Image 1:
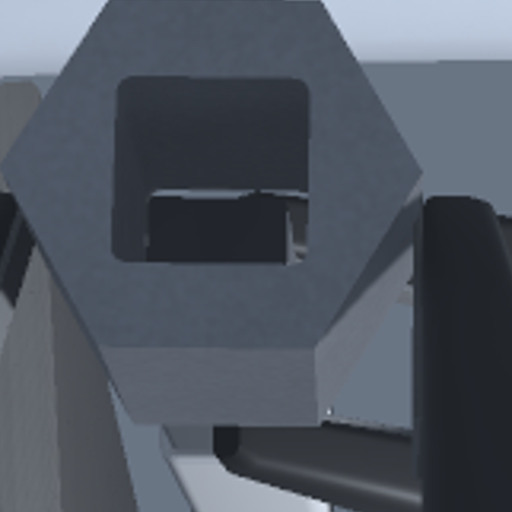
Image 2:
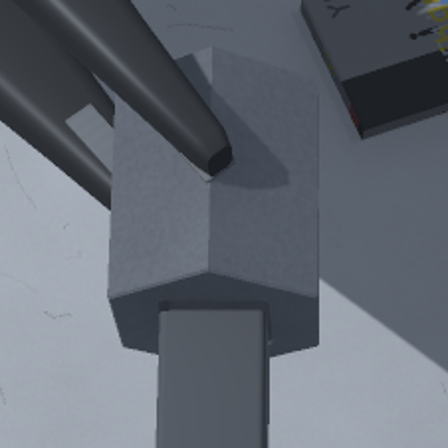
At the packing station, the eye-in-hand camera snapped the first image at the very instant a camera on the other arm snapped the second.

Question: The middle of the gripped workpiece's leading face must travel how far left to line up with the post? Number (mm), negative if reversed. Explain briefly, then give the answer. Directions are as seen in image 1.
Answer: Leading end at (230, 271), post at (205, 274)
Gap along the axis ≈ 0.4 mm
Pushed straight on, it lands at (230, 272)
Its miss has a component of 25.2 px right
Scale that way ≈ 12.8 px/mm
Offset = 25.2 / 12.8 = 2.0 mm
Answer: +2.0

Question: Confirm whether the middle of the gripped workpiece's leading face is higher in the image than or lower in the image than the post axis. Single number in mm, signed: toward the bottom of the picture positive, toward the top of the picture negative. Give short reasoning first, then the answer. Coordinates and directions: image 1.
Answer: Leading end at (230, 271), post at (205, 274)
Gap along the axis ≈ 0.4 mm
Pushed straight on, it lands at (230, 272)
Its miss has a component of 2.2 px toward the top of the picture
Scale that way ≈ 12.36 px/mm
Offset = 2.2 / 12.36 = 0.2 mm
Answer: -0.2

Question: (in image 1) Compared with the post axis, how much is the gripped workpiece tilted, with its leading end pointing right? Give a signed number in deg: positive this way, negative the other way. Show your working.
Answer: Leading end at (230, 271)
20 mm back along its center line: (217, 205)
If it were straight, that would be at (212, 205)
The difference has a component of 5.0 px right
At about 14.16 px/mm, that's 5.0 / 14.16 = 0.4 mm
Its rear end leans asin(0.4 / 20) = 1° that way, so its leading end points left
Answer: -1

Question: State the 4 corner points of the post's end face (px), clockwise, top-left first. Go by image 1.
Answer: (126, 196), (288, 197), (285, 354), (121, 353)

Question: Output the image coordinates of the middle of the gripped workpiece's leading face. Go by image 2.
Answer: (216, 323)

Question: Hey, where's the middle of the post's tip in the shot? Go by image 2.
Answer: (216, 333)

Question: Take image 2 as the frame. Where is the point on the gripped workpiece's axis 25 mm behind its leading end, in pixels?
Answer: (219, 141)

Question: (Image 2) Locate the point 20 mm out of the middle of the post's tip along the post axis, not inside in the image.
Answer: (218, 189)

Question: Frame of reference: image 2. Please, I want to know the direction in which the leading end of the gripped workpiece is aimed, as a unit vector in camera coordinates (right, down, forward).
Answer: [0.00, 0.95, -0.30]

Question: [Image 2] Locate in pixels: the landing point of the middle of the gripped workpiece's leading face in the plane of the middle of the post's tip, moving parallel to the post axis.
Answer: (216, 326)
